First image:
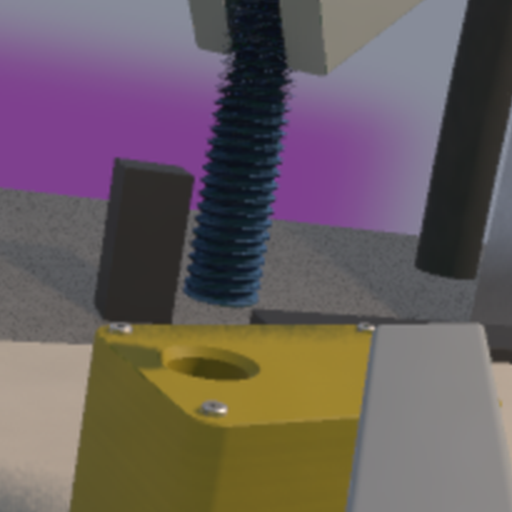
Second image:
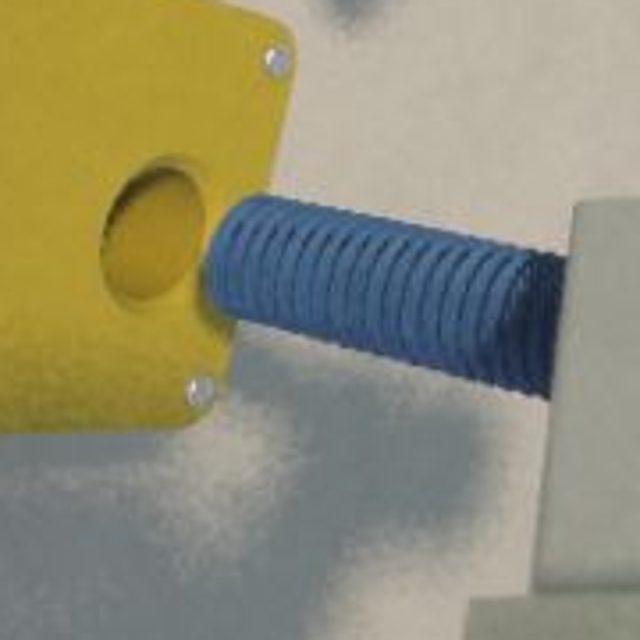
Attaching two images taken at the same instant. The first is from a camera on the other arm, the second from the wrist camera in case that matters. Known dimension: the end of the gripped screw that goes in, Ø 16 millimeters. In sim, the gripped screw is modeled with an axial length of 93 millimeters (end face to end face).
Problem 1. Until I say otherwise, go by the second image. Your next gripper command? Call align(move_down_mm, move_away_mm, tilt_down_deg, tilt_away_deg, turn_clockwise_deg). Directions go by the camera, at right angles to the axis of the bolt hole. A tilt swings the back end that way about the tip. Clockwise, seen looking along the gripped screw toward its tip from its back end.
align(0.0, 0.0, 0, 0, 0)
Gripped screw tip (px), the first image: [220, 297]
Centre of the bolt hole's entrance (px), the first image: [209, 362]
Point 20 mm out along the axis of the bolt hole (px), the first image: [225, 270]
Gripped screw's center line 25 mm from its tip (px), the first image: [240, 178]
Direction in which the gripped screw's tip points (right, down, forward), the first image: [-0.20, 0.96, 0.20]
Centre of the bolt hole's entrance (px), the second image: [167, 236]
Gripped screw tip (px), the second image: [248, 255]
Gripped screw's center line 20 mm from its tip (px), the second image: [375, 284]
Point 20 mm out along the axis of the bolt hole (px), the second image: [284, 263]
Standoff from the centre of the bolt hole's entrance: 14.2 mm
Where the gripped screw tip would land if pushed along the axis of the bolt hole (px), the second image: [167, 236]
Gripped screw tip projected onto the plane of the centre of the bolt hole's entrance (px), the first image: [209, 362]
